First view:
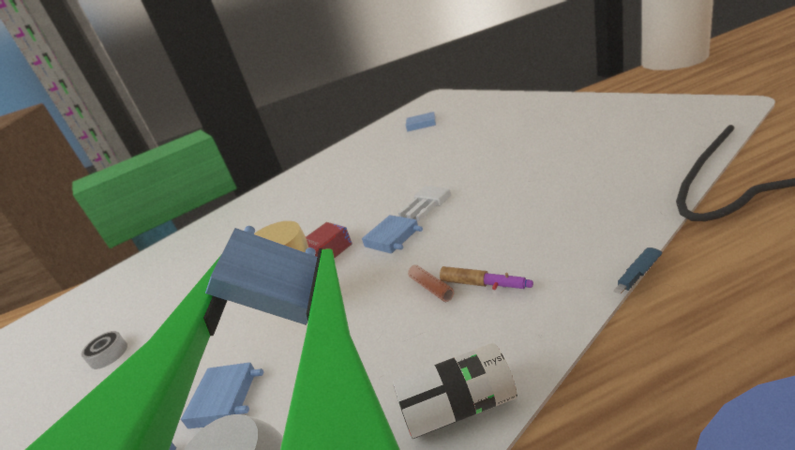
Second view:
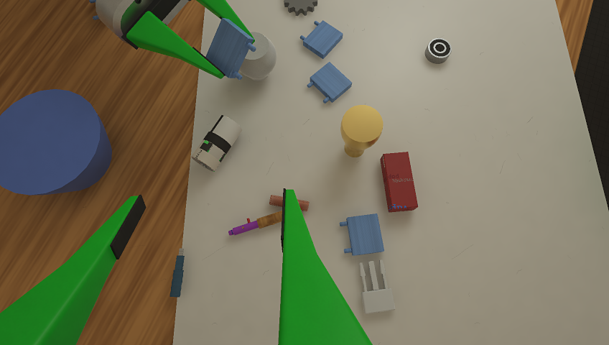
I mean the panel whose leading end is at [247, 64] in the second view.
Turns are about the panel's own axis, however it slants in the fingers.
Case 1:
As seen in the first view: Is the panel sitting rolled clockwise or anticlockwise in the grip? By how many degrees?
28° clockwise

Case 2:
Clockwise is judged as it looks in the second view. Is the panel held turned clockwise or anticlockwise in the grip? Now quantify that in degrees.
28° anticlockwise
